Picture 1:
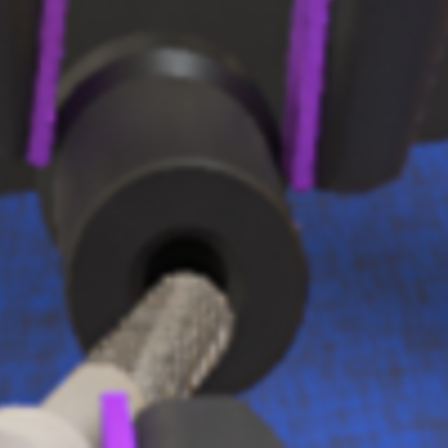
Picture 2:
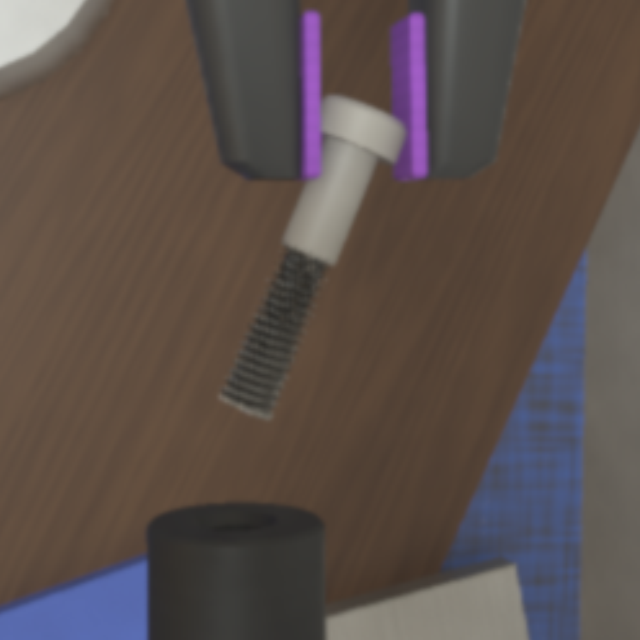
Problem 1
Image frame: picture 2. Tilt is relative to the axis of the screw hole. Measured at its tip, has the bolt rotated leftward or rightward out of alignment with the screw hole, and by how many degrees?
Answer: Leftward, 23°
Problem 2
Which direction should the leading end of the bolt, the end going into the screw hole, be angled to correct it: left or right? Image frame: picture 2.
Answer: right
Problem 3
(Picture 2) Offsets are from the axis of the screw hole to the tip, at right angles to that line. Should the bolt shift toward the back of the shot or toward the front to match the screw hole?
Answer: Toward the back
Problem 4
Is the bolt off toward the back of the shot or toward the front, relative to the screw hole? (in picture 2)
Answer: Toward the front
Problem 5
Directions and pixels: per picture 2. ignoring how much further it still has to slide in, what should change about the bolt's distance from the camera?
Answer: make it farther
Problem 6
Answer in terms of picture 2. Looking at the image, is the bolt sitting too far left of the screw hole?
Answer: No
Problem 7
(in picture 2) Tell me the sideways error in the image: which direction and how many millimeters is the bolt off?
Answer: Right, 1 mm
